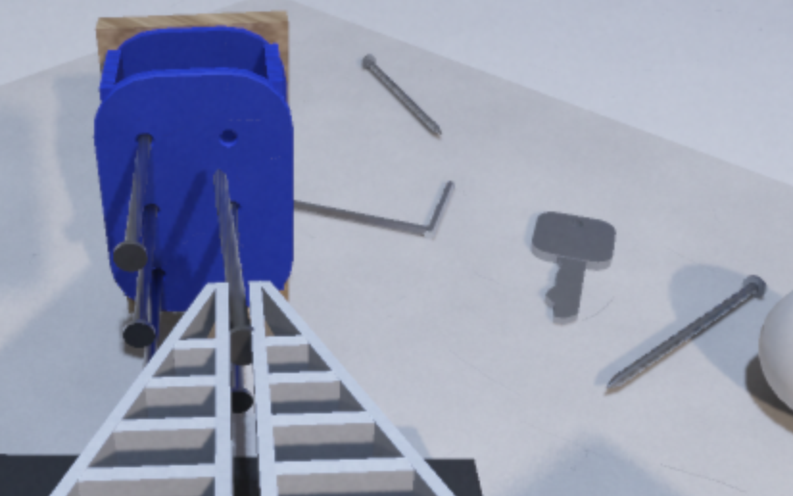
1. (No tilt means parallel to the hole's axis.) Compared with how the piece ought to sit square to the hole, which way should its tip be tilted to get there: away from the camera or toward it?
Toward it
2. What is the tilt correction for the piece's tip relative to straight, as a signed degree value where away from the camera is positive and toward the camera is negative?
-8°
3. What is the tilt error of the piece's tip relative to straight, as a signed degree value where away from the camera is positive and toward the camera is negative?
+8°
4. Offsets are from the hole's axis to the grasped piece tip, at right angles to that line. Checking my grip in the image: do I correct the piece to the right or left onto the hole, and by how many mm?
Right, 2.1 mm
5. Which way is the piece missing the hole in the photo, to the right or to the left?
It's missing it to the left.
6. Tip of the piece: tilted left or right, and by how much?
Left by 3°
